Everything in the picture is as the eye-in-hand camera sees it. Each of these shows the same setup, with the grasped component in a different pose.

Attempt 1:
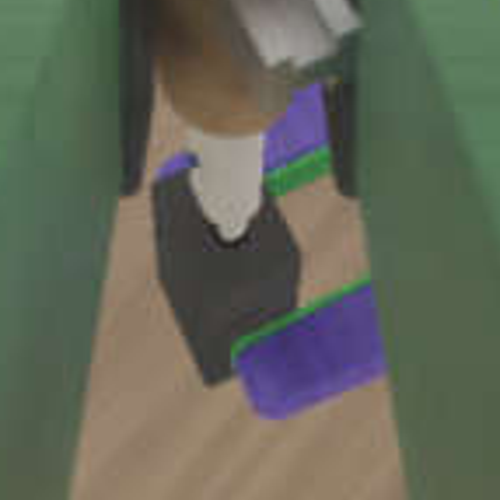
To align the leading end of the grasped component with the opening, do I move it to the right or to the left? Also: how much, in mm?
0.0 mm
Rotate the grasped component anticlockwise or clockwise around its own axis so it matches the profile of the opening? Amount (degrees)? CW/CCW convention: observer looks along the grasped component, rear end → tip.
0°
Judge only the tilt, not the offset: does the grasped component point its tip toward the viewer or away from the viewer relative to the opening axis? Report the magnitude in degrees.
0°
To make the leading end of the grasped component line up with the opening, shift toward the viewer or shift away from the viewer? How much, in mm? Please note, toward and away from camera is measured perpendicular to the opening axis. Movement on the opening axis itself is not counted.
0.0 mm
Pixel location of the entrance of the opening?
(224, 219)

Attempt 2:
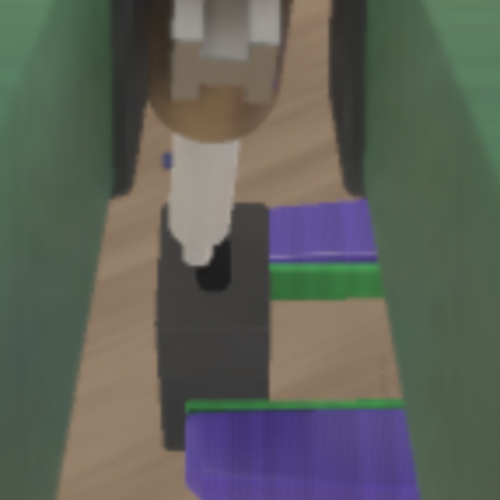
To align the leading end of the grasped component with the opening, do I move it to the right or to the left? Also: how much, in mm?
Right, 1.5 mm
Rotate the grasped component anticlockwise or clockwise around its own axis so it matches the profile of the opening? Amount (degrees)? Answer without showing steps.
0°
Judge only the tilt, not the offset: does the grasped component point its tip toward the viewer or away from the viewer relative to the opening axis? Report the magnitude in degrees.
Away, 6°
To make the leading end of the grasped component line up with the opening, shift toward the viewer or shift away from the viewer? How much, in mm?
Toward, 1.2 mm
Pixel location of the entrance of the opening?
(213, 262)

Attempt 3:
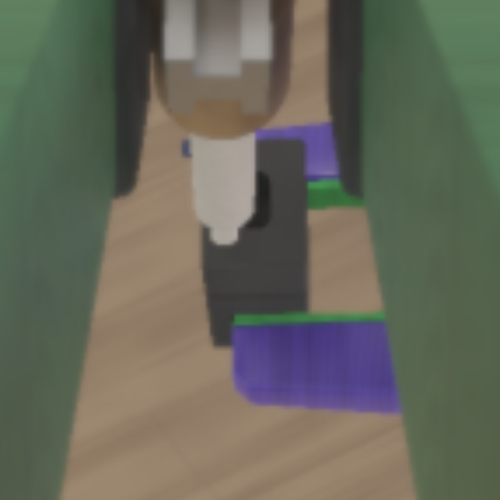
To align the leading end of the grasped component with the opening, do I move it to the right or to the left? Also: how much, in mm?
Right, 3.1 mm
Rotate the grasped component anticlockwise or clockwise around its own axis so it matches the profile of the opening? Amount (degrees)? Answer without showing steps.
0°
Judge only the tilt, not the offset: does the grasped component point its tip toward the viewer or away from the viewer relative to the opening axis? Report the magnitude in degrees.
Toward, 1°
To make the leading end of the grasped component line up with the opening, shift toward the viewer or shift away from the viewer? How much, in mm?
Away, 3.7 mm
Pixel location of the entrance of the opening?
(254, 199)

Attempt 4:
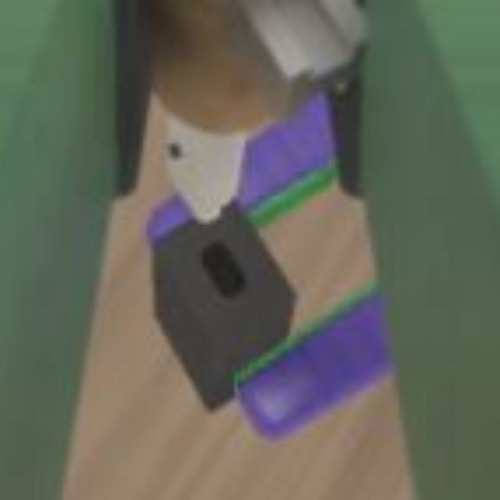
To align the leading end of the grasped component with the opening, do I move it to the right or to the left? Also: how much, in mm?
Right, 2.8 mm
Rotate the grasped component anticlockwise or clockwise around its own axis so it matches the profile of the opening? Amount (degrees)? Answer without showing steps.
Anticlockwise, 2°
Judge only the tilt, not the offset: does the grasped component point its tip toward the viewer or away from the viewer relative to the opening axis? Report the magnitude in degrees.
0°
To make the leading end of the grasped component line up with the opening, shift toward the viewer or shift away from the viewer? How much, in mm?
Toward, 0.9 mm
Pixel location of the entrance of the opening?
(223, 269)
